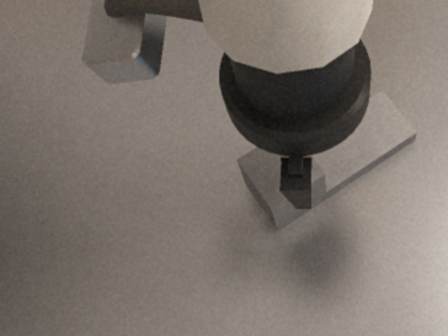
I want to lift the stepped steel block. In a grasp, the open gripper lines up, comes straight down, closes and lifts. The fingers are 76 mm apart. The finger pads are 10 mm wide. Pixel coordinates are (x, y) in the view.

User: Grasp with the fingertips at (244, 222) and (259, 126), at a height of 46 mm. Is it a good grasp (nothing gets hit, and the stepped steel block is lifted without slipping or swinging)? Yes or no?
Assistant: No
